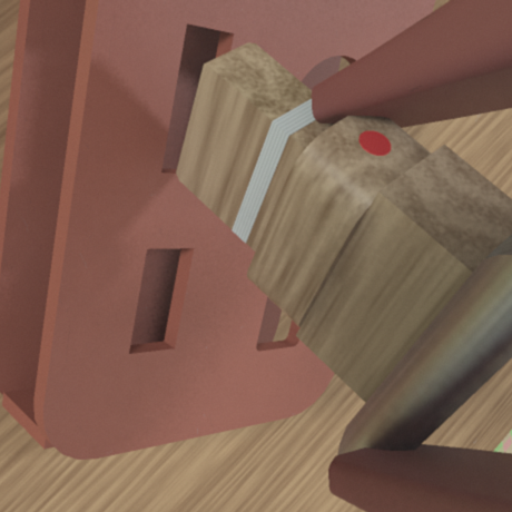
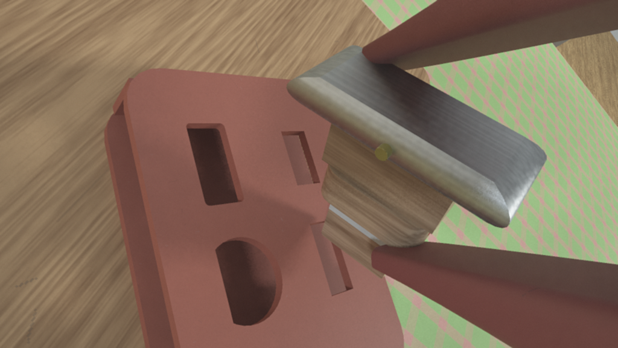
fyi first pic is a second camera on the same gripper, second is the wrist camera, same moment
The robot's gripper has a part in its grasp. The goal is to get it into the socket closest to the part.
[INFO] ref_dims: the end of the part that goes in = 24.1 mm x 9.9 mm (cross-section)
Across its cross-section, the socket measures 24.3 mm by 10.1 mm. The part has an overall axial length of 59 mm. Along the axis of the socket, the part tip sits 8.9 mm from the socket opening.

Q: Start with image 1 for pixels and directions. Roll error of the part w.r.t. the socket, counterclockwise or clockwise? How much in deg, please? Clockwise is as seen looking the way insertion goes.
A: counterclockwise, 24°
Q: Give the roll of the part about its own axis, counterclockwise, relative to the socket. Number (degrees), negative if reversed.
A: 24
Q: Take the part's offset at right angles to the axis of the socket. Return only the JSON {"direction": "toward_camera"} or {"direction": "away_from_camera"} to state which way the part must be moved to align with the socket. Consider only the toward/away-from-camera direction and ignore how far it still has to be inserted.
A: {"direction": "away_from_camera"}
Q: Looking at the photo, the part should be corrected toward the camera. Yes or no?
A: No
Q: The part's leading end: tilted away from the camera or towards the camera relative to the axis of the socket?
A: towards
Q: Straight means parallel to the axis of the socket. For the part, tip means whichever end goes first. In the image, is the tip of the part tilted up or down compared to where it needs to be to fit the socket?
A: up
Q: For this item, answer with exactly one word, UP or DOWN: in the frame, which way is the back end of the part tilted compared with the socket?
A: DOWN
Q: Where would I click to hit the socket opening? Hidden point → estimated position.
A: [197, 103]
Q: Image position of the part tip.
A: [209, 111]
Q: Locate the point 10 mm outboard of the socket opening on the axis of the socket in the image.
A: [234, 115]
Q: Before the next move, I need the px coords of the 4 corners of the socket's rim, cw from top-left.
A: [186, 23], [234, 33], [206, 175], [161, 172]
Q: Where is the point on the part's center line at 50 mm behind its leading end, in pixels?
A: [450, 325]
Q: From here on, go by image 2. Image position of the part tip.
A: [358, 247]
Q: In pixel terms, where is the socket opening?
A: [331, 256]
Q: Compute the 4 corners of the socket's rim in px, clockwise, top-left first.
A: [309, 223], [331, 219], [353, 288], [331, 296]
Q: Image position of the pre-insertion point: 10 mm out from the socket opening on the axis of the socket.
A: [351, 249]
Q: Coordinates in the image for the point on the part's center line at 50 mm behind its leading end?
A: [408, 134]
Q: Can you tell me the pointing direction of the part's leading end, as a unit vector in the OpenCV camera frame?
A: [-0.16, 0.67, 0.72]
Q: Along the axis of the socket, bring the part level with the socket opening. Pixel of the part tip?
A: [340, 253]
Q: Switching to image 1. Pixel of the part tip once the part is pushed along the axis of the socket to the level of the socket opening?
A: [177, 100]
